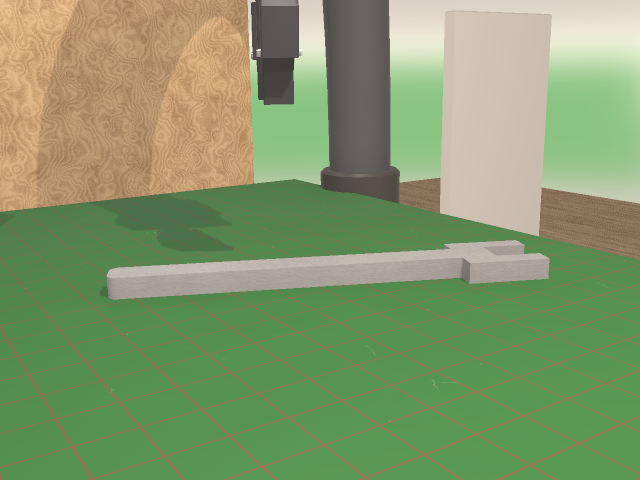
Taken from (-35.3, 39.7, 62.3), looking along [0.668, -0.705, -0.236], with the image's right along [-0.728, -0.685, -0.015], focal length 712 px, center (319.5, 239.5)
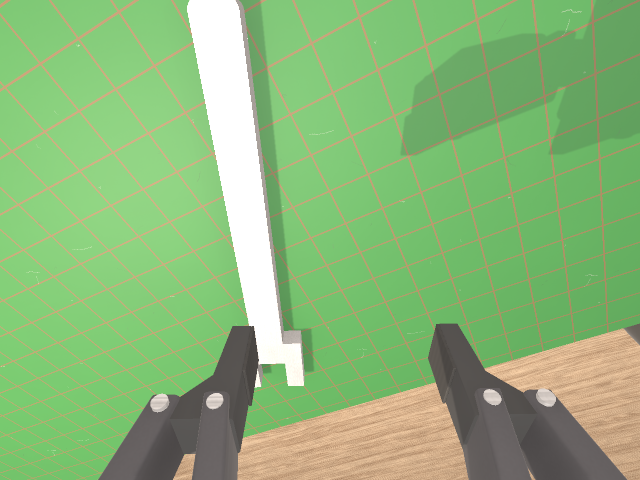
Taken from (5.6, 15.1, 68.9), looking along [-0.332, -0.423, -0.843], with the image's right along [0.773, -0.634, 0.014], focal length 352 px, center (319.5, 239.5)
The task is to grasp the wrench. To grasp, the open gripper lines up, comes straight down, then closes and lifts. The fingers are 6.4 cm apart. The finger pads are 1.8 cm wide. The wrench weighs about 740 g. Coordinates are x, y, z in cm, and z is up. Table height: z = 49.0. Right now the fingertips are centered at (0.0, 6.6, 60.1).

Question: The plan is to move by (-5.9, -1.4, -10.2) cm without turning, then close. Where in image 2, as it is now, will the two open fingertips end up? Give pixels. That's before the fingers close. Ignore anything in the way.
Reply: (229, 275) and (323, 274)

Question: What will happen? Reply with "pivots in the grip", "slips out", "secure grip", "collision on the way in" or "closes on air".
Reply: secure grip

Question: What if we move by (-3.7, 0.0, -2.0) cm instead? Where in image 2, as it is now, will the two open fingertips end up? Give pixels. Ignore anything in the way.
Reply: (204, 344) and (347, 342)

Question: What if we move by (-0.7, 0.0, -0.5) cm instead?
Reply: (246, 340) and (412, 338)

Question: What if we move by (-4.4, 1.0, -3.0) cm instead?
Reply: (183, 323) and (320, 321)

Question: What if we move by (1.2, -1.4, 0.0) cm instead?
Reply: (304, 348) and (477, 346)
